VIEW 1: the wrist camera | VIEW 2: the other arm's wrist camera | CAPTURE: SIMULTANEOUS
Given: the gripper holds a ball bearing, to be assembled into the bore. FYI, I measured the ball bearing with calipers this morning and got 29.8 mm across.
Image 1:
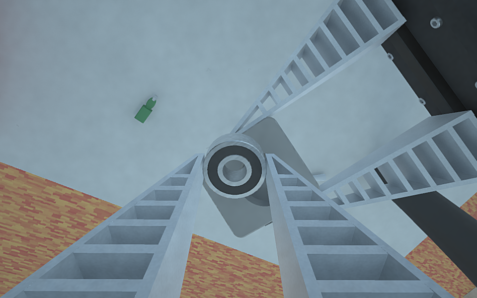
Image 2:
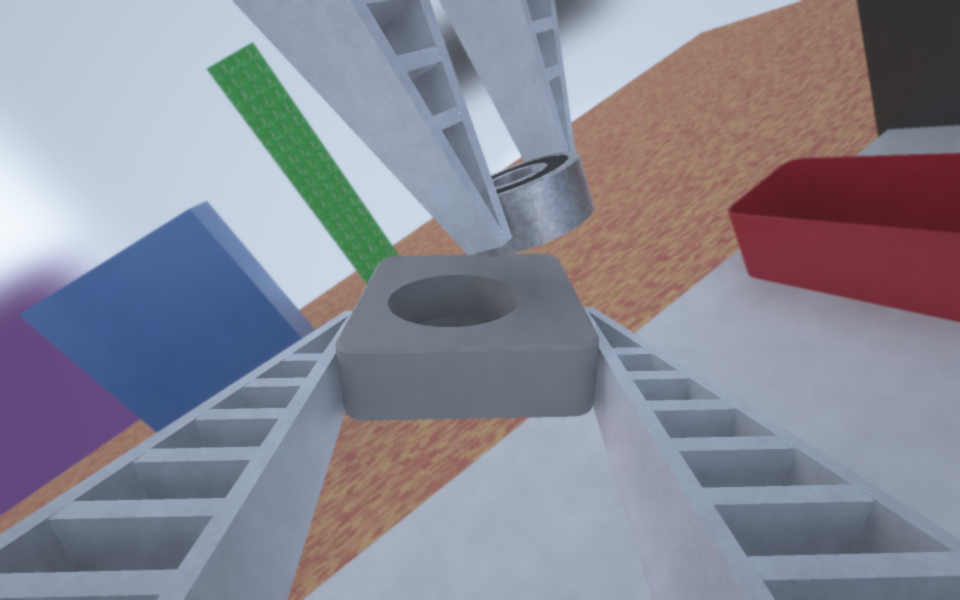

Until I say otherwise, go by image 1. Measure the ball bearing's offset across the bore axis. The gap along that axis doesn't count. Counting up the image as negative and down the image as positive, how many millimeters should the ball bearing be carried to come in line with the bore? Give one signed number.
+12 mm

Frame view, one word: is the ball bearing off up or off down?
up

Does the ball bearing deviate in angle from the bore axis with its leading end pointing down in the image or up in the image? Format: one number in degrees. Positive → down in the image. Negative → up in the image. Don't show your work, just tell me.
-16.9

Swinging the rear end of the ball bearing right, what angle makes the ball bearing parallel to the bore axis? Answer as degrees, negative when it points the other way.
-10.6

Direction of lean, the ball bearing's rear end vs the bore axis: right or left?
right
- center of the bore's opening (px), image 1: [263, 179]
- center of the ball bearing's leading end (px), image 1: [235, 160]
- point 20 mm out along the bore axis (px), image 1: [260, 187]
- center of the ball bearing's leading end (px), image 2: [529, 227]
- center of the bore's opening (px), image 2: [454, 297]
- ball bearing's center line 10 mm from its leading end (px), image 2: [515, 185]
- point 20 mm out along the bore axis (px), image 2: [451, 212]
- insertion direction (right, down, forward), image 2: [0.01, 0.92, 0.40]
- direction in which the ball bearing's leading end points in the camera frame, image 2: [0.36, 0.86, 0.37]
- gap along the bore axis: 15 mm
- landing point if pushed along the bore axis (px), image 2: [527, 289]
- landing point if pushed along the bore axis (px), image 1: [240, 158]

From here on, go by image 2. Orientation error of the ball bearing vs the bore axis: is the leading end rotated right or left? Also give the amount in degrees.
right, 20.1°

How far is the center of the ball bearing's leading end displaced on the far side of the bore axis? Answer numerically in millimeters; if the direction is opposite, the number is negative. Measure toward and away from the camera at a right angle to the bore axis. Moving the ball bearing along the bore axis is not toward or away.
5

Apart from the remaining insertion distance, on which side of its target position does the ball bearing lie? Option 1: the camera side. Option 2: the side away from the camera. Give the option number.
2
